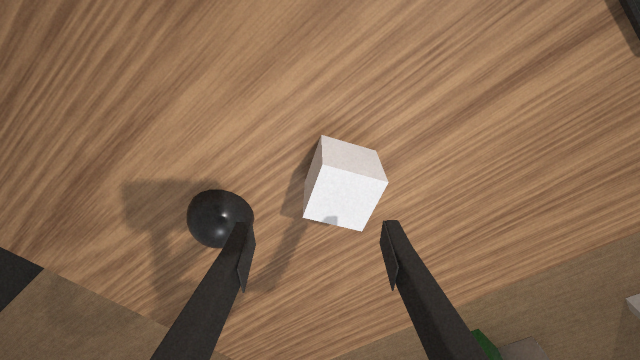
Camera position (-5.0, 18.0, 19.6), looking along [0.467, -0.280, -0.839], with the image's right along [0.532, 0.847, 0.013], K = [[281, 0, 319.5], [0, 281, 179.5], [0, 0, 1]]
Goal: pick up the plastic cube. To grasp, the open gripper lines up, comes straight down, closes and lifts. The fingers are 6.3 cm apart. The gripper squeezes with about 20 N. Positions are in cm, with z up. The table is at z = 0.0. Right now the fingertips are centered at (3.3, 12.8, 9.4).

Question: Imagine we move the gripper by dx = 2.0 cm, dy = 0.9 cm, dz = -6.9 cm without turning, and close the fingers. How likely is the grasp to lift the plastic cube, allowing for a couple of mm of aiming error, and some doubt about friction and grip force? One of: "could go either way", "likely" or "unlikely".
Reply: likely

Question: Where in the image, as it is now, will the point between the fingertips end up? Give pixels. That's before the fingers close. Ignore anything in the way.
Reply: (341, 178)

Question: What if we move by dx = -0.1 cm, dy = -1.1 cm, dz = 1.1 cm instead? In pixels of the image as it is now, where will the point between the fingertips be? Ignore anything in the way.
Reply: (297, 256)

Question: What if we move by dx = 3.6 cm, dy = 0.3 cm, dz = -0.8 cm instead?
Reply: (354, 259)

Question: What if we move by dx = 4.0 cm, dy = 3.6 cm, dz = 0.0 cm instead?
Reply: (416, 252)

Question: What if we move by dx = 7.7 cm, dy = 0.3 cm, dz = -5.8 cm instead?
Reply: (372, 239)

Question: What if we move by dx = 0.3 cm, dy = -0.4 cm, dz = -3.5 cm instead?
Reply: (314, 198)

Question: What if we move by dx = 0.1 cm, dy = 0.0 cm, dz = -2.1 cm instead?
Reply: (318, 207)

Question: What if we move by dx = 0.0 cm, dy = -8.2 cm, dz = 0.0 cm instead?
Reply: (197, 289)

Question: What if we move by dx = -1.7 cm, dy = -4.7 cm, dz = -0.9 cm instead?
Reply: (228, 236)
